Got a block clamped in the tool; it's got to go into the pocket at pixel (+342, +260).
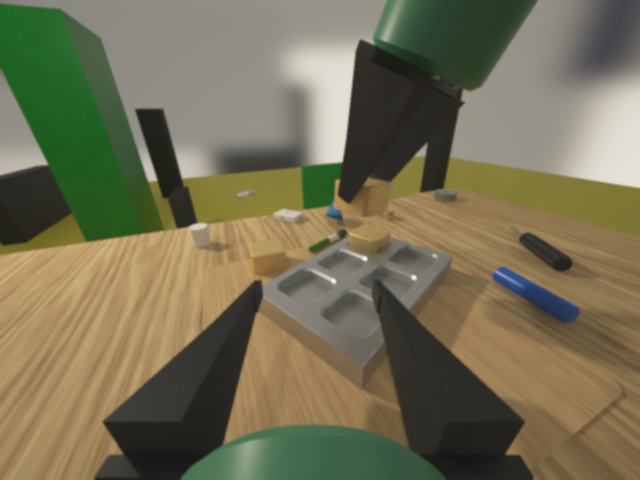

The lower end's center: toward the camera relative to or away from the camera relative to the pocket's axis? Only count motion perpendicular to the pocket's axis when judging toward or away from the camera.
Toward
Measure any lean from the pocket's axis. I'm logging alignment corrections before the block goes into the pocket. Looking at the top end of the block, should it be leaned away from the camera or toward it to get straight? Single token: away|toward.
toward
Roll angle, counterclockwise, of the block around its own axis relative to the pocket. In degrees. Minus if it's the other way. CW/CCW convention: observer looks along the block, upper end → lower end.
-1
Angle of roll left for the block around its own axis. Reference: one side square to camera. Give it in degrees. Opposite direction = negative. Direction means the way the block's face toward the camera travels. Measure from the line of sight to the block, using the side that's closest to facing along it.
+33
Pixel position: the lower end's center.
[360, 209]
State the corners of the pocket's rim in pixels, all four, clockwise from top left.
[315, 262], [338, 248], [368, 259], [346, 276]
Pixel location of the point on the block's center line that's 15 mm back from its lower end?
[362, 192]
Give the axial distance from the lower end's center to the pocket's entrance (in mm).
58.8 mm
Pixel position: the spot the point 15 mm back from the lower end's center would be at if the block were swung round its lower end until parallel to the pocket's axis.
[361, 192]
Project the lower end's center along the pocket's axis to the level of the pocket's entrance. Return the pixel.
[357, 267]
